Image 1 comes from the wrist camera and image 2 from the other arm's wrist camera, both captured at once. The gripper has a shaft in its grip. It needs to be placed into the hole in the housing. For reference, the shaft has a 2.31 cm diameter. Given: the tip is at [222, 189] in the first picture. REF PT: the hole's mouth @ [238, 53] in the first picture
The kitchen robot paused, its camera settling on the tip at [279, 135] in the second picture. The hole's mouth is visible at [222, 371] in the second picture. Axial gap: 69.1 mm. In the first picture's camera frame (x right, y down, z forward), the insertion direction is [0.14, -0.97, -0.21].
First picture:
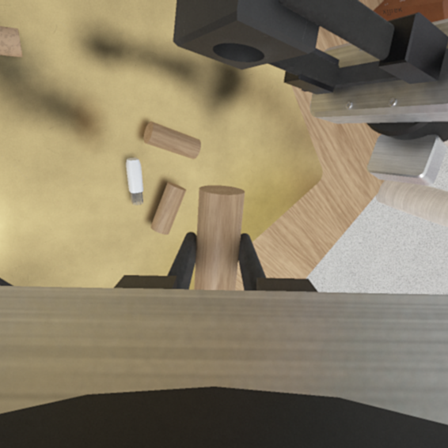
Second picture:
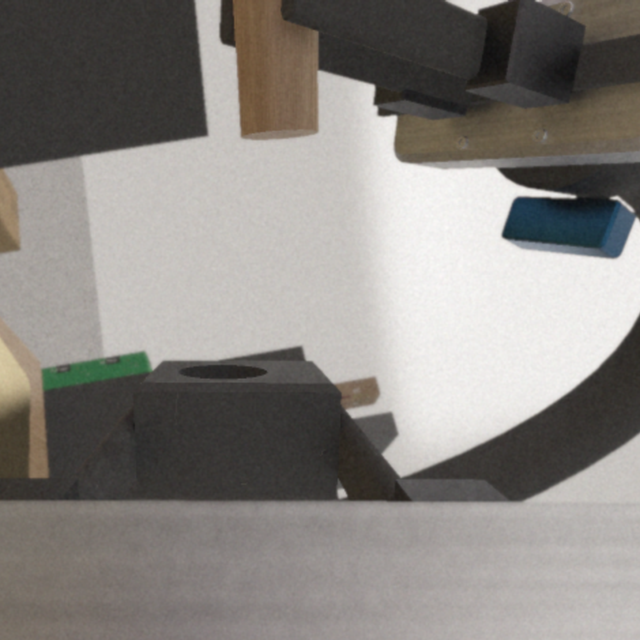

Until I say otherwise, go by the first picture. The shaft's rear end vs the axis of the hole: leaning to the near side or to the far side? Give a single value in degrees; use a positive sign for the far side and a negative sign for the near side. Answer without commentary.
7.1
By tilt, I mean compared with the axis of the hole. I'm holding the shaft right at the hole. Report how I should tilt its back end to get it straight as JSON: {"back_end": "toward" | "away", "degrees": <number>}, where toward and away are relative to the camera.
{"back_end": "toward", "degrees": 7.1}
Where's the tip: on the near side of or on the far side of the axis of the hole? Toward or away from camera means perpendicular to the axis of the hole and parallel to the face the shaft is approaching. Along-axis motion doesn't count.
near side
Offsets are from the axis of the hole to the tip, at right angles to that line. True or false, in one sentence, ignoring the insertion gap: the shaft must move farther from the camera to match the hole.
True, it must move farther from the camera.
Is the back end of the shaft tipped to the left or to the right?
right
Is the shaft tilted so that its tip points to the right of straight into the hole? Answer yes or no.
no
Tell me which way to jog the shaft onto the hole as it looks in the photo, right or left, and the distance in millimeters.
Left, 0.8 millimeters
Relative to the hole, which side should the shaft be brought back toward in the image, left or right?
Left
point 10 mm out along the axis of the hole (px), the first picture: [235, 74]
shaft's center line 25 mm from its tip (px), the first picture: [218, 236]
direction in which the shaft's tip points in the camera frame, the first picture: [0.08, -0.94, -0.33]
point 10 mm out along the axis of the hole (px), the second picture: [222, 338]
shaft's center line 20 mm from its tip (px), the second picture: [276, 57]
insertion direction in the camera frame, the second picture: [-0.01, 0.97, 0.22]
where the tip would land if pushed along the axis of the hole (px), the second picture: [274, 366]
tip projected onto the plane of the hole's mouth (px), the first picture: [242, 39]
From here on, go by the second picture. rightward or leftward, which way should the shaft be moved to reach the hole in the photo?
leftward
